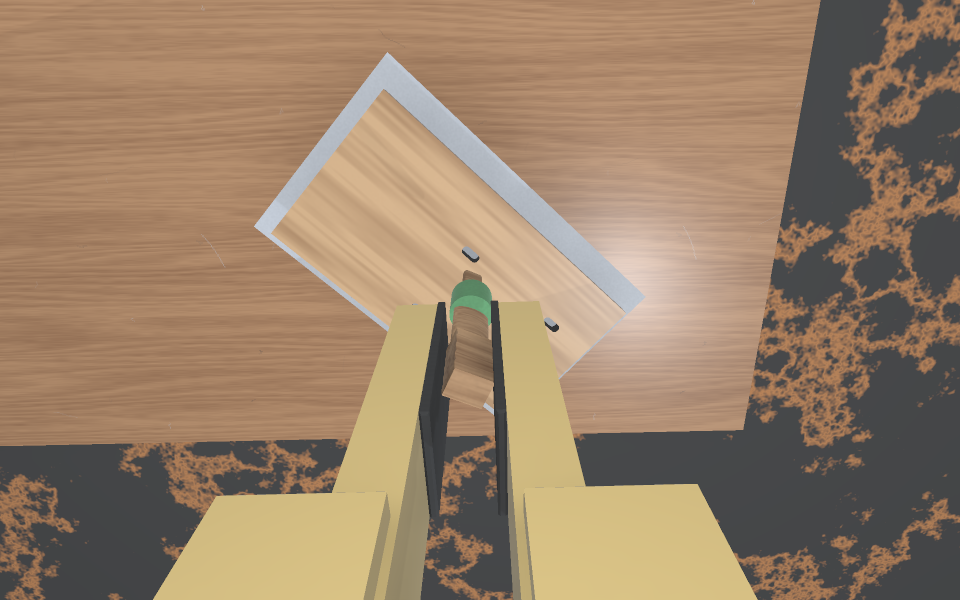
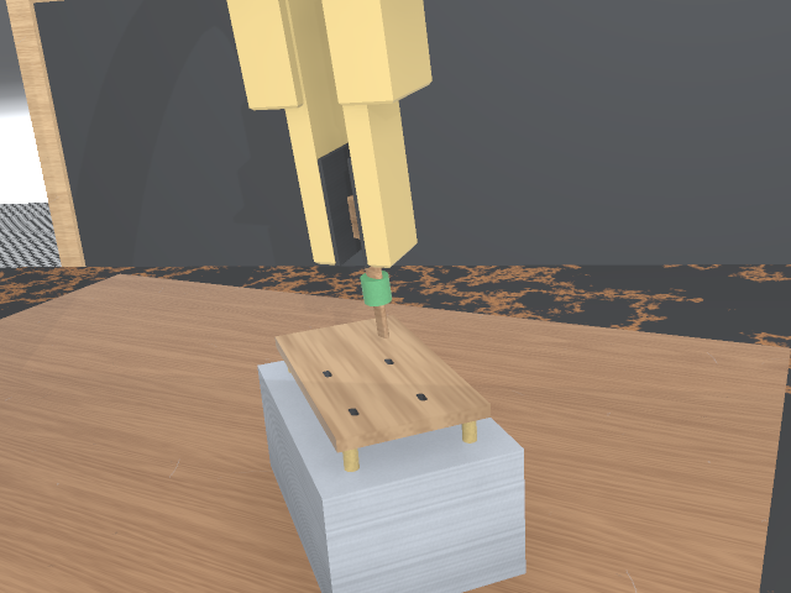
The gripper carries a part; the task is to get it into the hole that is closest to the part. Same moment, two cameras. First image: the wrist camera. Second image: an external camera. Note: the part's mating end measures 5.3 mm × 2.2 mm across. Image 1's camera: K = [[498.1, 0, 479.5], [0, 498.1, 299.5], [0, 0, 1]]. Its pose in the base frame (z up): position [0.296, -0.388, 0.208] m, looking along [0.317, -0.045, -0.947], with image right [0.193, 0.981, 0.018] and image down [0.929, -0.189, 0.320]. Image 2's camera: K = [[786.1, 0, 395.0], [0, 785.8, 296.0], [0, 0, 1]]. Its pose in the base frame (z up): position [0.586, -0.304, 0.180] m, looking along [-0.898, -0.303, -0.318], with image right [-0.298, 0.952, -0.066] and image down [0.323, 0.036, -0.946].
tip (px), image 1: (472, 275)
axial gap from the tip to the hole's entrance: 11.6 mm
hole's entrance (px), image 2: (389, 361)
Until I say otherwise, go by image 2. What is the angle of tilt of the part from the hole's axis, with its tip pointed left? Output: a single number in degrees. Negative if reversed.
-4
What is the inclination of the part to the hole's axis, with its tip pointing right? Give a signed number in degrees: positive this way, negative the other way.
4
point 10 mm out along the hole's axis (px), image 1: (470, 263)
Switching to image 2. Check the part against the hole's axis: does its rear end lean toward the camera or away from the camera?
toward
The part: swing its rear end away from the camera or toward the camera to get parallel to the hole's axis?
away
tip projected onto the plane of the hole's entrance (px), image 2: (386, 365)
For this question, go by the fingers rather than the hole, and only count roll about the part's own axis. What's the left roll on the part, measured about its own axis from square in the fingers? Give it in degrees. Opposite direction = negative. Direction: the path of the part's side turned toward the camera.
25
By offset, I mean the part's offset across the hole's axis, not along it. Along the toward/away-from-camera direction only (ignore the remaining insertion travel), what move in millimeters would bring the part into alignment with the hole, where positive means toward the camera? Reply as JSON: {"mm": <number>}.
{"mm": -3.1}
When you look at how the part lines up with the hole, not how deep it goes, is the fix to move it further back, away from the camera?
Yes
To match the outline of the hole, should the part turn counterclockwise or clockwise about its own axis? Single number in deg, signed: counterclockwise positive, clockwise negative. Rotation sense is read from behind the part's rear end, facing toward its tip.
-19
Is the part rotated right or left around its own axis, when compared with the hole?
right
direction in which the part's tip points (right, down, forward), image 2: [0.13, 0.91, 0.40]
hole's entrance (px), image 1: (470, 254)
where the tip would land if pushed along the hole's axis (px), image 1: (472, 265)
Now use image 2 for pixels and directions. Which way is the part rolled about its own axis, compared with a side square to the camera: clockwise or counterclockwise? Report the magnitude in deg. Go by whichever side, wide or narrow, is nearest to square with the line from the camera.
Can't tell exactly from this view: somewhere between 15° counterclockwise and 55° counterclockwise. A closer look or another angle would help.
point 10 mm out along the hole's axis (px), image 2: (387, 336)
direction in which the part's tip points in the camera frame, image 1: [0.00, -0.42, 0.91]
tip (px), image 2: (383, 336)
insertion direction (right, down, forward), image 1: [-0.02, -0.32, 0.95]
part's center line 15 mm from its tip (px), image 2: (378, 299)
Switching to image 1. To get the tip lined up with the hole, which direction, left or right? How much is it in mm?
0.5 mm left
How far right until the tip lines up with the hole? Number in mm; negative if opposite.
-0.5
